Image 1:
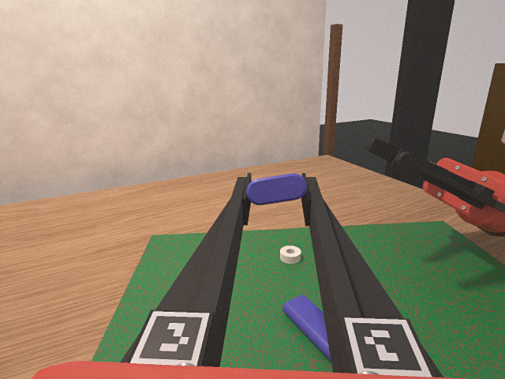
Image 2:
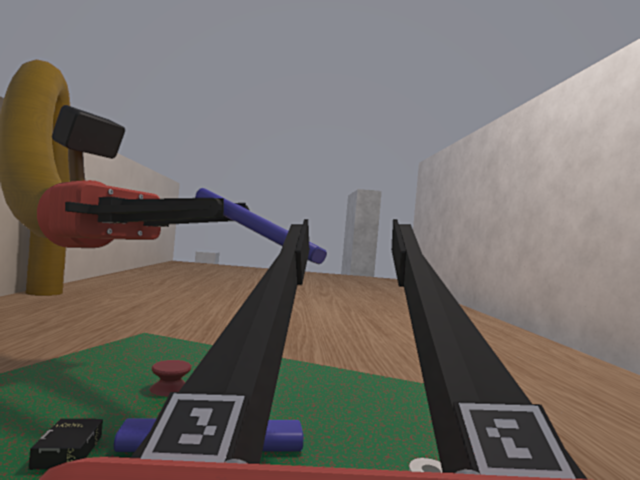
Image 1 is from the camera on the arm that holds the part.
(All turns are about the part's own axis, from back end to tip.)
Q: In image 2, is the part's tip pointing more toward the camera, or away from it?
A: Toward
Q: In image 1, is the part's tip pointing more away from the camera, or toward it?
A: Away
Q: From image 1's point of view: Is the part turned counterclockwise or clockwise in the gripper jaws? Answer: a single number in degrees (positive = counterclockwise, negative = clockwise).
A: 9.1
